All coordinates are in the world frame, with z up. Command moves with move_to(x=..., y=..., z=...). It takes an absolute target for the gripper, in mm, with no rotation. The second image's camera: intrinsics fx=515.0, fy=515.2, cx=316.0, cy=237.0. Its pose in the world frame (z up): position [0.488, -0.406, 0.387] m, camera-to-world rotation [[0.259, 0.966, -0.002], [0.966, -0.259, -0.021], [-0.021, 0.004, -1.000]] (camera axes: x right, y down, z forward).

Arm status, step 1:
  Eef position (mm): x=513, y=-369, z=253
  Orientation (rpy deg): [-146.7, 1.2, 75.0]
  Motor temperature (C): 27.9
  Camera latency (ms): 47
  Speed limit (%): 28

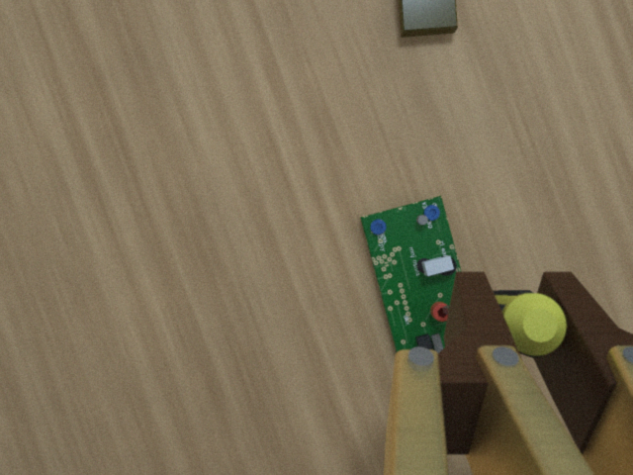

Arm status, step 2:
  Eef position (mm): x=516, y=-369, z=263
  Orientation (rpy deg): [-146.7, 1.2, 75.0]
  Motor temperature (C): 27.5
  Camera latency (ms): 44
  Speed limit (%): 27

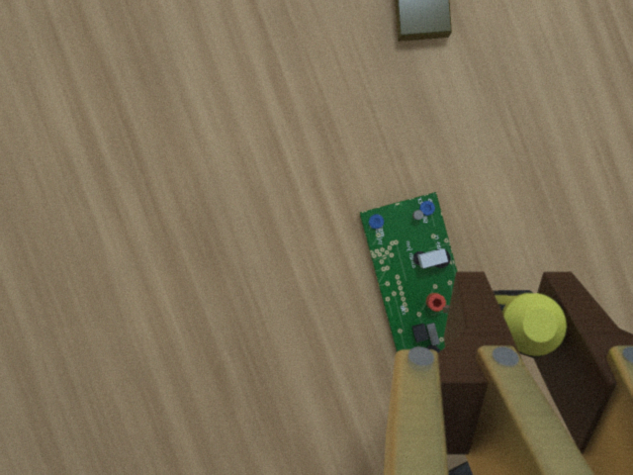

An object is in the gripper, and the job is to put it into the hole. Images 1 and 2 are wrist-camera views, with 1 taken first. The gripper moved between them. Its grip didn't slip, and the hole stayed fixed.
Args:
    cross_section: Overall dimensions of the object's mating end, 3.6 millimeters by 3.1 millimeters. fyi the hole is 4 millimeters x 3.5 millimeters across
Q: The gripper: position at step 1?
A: x=513, y=-369, z=253

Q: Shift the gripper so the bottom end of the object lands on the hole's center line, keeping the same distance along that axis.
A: move_to(x=515, y=-370, z=263)
